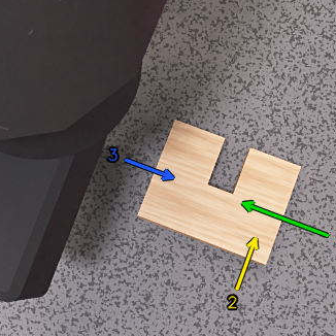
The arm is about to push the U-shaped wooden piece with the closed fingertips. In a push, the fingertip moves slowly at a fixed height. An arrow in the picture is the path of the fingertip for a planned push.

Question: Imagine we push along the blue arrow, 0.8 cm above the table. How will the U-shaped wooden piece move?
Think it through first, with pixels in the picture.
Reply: The push goes from (126, 160) to (172, 177).
In the picture, it goes mostly right.
The center of mass is at (217, 195).
The push's line passes through the center of mass.
Pushing right, through the center of mass, slides it with almost no turn.
Answer: It slides along with almost no turn.
